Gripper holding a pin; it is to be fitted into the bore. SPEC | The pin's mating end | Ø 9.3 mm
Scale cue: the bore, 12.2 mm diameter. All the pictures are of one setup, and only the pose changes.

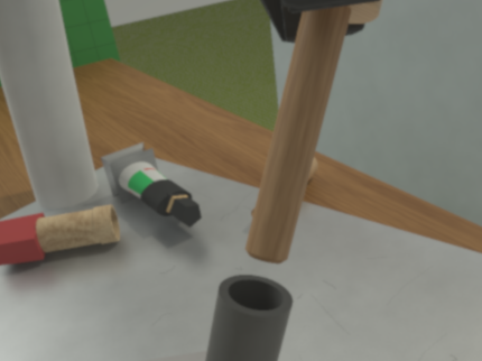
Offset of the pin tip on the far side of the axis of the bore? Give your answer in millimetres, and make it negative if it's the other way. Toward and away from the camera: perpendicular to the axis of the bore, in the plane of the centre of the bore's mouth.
1.6
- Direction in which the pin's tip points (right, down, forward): [-0.25, 0.96, 0.16]

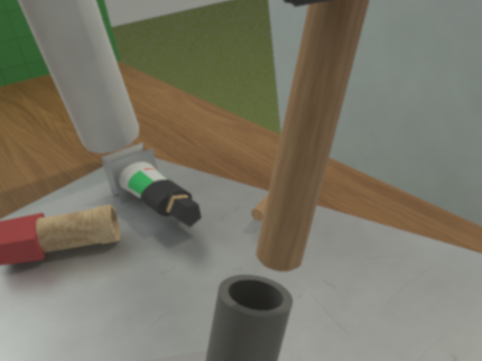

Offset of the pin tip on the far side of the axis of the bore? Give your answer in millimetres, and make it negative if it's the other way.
-4.6
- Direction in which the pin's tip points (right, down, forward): [-0.21, 0.87, 0.44]

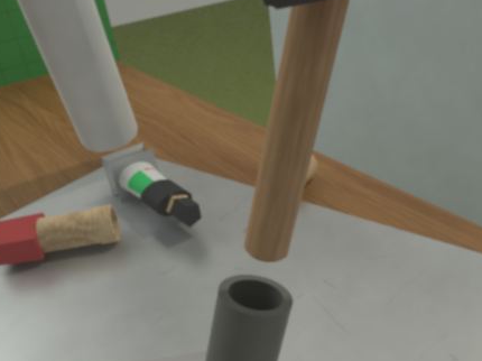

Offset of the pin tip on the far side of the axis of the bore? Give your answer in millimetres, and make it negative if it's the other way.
0.0
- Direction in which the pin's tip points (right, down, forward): [-0.21, 0.87, 0.44]
